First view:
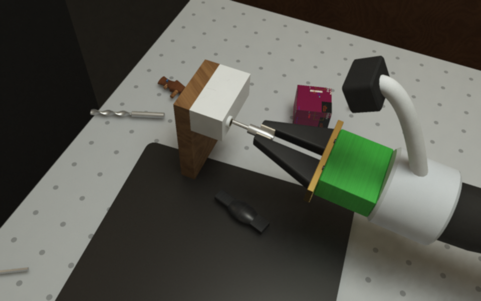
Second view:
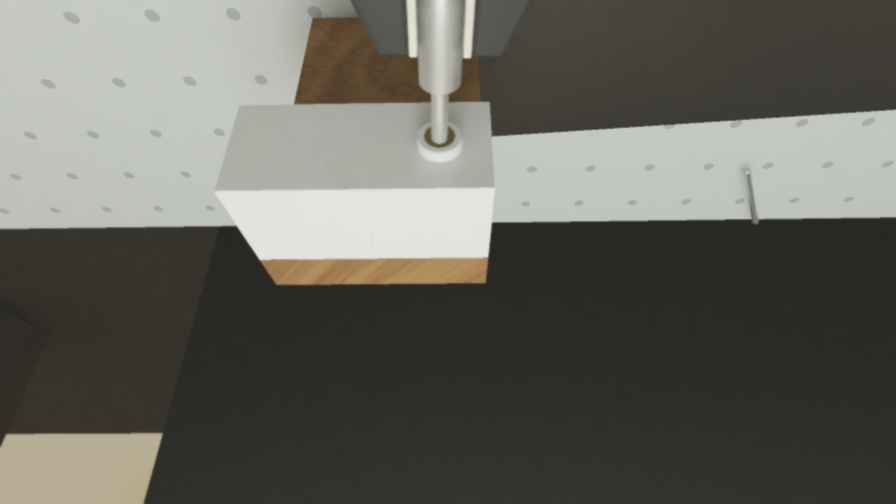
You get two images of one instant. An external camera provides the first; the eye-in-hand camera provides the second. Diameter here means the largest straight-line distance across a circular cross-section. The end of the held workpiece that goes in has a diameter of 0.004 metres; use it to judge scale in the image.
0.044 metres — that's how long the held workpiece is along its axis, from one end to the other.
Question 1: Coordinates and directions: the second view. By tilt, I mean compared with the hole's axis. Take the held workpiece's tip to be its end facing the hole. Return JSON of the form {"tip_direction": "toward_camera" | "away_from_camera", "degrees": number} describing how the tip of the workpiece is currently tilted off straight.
{"tip_direction": "toward_camera", "degrees": 2.6}
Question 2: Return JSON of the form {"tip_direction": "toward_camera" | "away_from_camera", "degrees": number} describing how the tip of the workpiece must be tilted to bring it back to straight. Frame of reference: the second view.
{"tip_direction": "away_from_camera", "degrees": 2.6}
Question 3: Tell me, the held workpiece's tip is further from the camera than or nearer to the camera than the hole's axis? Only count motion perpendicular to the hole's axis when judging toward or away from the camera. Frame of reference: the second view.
nearer
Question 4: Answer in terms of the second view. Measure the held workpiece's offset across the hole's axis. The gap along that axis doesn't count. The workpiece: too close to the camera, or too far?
Too close
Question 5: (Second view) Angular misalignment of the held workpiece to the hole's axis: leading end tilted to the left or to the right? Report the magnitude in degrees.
2.3 degrees left
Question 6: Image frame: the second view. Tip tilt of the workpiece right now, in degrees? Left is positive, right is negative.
+2.3°
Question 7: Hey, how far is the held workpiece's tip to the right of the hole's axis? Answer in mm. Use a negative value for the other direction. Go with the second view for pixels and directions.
0
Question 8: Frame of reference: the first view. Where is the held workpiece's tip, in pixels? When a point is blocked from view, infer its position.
(232, 121)
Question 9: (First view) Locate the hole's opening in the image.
(230, 122)
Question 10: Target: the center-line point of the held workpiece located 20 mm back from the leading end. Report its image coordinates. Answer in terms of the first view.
(250, 129)
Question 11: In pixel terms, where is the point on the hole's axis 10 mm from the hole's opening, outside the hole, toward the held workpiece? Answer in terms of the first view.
(240, 125)
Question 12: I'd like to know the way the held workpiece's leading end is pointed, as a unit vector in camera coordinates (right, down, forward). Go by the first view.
[-0.90, -0.39, 0.19]
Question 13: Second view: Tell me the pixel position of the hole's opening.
(439, 136)
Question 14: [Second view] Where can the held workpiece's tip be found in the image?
(439, 139)
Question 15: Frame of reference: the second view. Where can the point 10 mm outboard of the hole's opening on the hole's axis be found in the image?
(438, 106)
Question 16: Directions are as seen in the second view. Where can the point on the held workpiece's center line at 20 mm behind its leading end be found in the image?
(440, 73)
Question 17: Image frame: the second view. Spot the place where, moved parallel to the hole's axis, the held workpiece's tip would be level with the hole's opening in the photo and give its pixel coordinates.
(439, 143)
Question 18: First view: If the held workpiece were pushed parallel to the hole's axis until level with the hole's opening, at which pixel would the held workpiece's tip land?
(230, 120)
